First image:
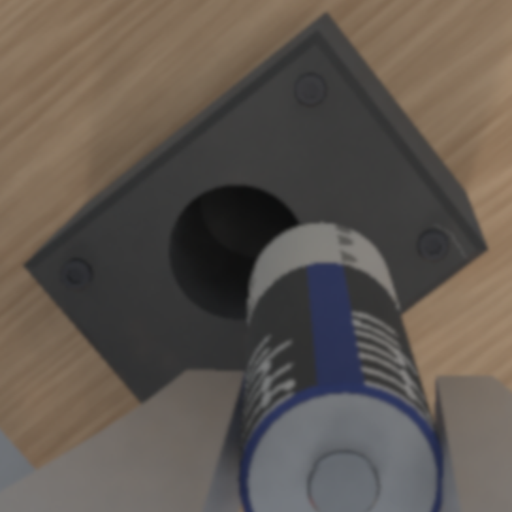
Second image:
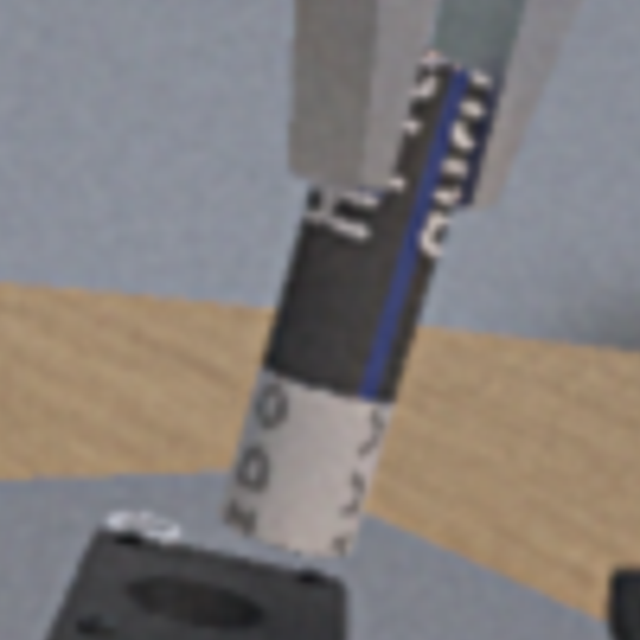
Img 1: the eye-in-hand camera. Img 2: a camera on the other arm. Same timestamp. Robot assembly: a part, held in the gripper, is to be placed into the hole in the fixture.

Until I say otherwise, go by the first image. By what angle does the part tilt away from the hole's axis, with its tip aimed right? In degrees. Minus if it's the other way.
-3
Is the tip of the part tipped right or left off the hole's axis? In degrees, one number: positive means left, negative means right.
3
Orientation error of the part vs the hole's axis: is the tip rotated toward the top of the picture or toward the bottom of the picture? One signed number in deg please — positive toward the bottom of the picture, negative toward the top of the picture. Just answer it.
-1
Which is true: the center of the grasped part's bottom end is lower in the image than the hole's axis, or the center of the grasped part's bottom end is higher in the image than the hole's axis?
Lower
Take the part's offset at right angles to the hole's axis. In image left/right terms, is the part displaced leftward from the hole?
No
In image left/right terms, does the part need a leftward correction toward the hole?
Yes
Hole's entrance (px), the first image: (237, 252)
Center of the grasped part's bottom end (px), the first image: (320, 291)
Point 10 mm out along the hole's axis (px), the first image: (231, 269)
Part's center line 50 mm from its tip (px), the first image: (336, 424)
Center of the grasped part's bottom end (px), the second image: (284, 533)
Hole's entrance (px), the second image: (195, 602)
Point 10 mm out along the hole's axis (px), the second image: (211, 530)
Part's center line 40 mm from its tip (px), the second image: (368, 243)
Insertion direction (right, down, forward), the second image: [-0.21, 0.91, 0.35]
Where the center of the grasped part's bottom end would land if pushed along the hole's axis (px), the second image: (268, 601)
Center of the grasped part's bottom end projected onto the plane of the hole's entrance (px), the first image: (322, 275)
